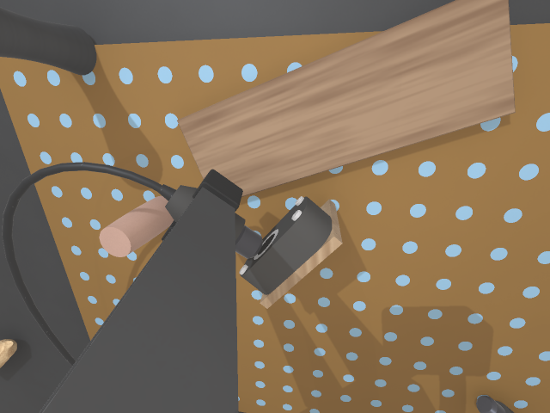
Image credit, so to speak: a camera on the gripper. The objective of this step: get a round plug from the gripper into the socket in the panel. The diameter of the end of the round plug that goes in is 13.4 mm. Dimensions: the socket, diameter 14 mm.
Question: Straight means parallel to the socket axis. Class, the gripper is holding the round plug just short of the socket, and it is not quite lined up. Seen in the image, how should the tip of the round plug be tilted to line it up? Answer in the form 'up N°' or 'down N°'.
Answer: down 6°
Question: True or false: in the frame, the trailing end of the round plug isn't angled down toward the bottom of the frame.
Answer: False
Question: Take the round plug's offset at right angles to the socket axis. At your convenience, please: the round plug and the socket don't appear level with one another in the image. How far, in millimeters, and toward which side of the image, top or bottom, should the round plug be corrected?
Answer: Toward the top, 5 mm
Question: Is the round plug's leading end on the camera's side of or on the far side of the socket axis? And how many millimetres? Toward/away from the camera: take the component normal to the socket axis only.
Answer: Unclear from this view: somewhere between 5 mm to the camera's side and 8 mm to the far side. I'd look again from closer, or from another side.
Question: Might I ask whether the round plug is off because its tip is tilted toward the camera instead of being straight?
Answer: No
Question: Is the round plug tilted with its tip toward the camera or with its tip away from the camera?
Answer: It's tilted 10° with its tip away from the camera.
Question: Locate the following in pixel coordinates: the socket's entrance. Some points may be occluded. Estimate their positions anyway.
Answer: [266, 244]
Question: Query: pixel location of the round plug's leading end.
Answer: [257, 249]
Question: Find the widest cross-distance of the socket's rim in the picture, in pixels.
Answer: 27
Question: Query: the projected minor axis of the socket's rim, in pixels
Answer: 5
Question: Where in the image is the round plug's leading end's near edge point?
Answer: [259, 251]
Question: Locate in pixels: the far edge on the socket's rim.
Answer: [264, 242]
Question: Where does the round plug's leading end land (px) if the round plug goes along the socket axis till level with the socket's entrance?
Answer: [260, 252]
